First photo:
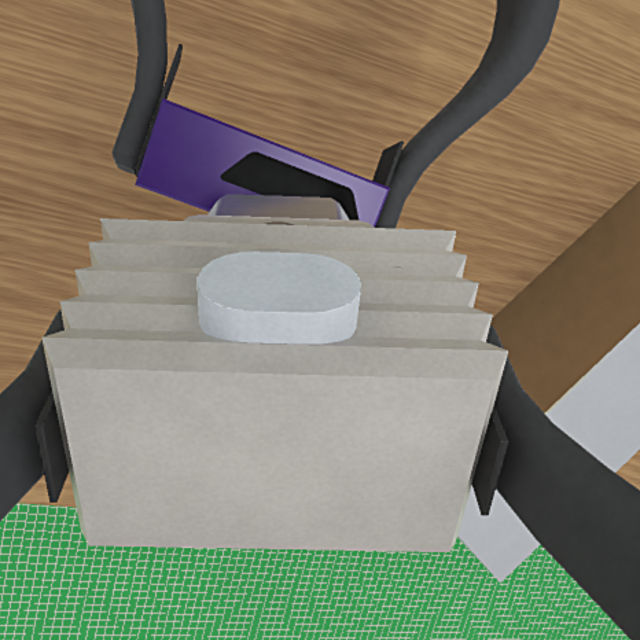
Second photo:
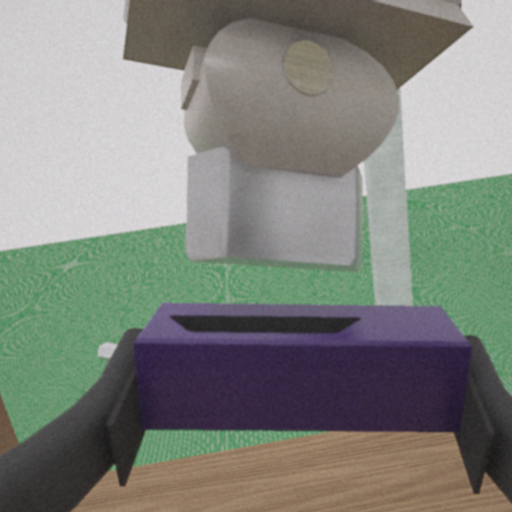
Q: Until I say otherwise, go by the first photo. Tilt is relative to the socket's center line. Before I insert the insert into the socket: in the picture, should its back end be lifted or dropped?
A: Lifted
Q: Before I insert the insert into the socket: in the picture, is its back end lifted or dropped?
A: Dropped
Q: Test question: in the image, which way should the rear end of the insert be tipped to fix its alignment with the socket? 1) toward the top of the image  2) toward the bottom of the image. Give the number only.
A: 1
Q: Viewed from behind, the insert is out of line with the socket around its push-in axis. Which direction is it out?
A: Counterclockwise
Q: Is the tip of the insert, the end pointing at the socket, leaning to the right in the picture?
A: Yes
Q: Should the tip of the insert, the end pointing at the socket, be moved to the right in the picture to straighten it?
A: No
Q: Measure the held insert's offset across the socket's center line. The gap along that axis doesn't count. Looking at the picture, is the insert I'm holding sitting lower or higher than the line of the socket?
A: lower
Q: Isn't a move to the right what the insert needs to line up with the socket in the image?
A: Yes
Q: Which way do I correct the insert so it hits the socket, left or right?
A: right
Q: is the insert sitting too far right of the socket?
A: no
